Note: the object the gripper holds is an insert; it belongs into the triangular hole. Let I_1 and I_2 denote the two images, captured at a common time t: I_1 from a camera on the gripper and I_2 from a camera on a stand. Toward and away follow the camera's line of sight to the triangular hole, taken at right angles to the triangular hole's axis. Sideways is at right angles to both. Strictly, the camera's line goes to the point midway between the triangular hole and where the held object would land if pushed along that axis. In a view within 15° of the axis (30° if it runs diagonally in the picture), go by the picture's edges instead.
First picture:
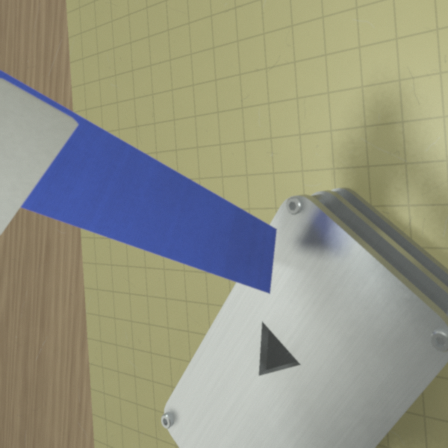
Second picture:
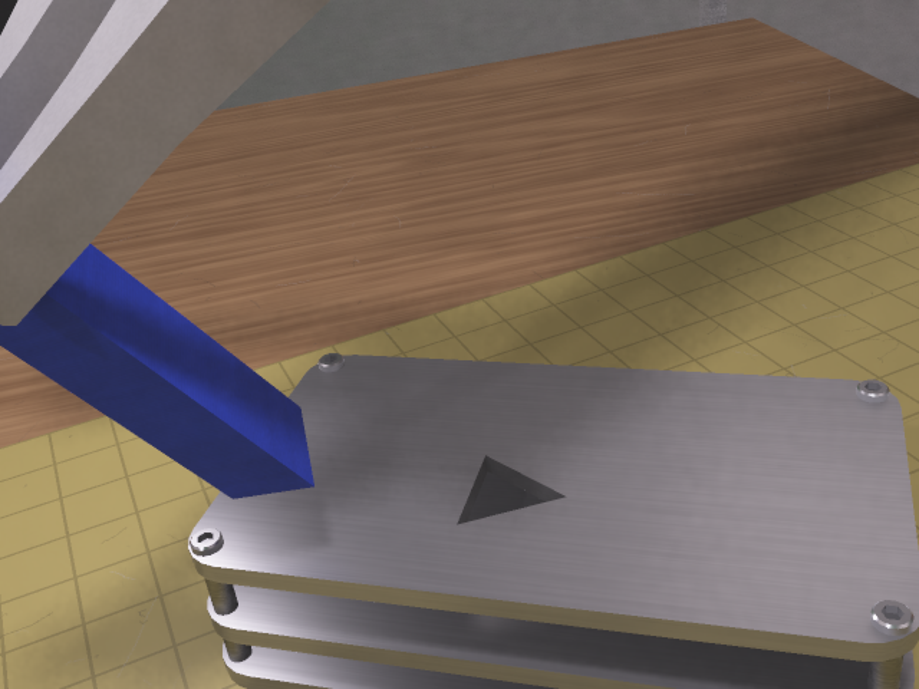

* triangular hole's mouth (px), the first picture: [273, 353]
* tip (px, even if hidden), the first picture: [260, 265]
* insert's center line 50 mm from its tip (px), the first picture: [113, 202]
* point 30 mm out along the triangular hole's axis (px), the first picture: [207, 404]
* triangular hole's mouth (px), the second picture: [502, 491]
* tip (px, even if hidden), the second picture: [286, 466]
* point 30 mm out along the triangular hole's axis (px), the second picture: [488, 366]
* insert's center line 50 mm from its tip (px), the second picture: [84, 321]
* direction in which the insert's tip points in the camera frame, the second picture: [0.57, 0.55, 0.61]
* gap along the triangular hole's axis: 15.2 mm
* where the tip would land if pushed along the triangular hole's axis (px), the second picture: [301, 527]
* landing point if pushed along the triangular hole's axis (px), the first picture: [289, 253]
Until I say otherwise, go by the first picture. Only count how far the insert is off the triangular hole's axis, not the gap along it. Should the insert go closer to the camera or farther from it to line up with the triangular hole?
Farther
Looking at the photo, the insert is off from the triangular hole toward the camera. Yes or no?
Yes
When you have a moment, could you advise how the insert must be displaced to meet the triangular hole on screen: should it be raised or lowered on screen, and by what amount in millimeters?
Lowered, 29.4 mm
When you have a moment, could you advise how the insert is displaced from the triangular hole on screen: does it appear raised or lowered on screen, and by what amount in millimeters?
Raised, 29.4 mm
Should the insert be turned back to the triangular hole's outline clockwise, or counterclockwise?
counterclockwise
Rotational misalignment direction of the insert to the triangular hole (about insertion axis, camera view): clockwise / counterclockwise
clockwise
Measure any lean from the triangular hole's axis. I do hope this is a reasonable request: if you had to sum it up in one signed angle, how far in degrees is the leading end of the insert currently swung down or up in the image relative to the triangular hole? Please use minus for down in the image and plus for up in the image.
-29°
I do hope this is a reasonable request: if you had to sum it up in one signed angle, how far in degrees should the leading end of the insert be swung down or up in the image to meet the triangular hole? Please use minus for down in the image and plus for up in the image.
+29°
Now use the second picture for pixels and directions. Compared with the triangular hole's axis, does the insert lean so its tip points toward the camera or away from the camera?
away
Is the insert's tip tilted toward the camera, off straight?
No.
